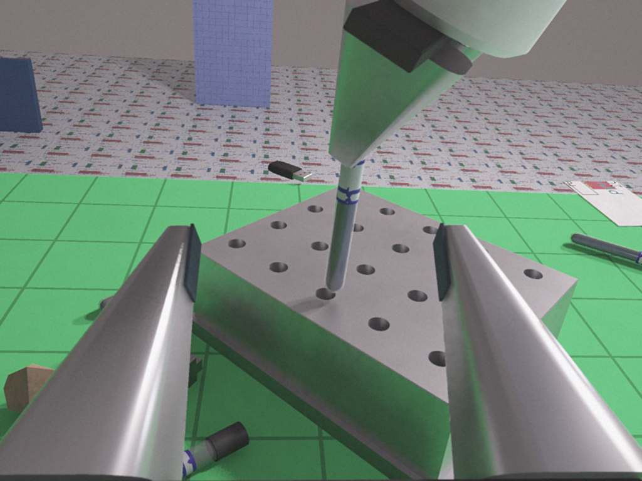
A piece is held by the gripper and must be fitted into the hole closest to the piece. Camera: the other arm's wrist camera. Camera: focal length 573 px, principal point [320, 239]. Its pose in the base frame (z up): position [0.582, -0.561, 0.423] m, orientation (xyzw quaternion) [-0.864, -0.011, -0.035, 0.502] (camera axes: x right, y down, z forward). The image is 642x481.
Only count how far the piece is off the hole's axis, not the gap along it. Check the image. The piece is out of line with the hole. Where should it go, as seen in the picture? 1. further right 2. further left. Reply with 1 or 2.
2
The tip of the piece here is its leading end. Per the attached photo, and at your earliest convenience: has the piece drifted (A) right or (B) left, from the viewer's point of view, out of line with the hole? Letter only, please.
A
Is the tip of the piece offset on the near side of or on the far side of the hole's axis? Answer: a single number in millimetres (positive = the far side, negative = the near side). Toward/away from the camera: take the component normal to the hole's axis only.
-2
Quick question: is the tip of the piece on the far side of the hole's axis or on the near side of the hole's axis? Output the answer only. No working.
Near side
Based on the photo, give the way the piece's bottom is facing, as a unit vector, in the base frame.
[-0.04, 0.04, -1.00]
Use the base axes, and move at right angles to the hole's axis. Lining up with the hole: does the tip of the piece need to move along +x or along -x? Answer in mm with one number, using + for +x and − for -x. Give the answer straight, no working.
-3
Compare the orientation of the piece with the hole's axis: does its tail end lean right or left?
Right
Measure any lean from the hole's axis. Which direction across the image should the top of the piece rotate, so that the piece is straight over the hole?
Left
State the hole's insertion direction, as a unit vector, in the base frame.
[0.00, 0.00, -1.00]
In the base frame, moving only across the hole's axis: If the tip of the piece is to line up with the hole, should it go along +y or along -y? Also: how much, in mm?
3 mm +y
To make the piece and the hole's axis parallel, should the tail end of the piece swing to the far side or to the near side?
Far side
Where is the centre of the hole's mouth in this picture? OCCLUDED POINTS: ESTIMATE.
[325, 293]
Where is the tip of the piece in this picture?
[332, 290]
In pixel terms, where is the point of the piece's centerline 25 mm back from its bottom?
[340, 243]
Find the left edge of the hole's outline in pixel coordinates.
[314, 292]
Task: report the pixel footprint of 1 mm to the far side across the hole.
1.3
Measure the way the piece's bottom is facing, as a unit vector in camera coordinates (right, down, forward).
[-0.11, 0.84, 0.53]
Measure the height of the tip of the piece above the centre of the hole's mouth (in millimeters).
4
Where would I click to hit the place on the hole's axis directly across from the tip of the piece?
[326, 287]
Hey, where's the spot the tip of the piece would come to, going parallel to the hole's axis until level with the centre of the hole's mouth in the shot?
[332, 297]
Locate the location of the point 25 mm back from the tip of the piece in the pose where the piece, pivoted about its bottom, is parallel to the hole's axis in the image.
[337, 241]
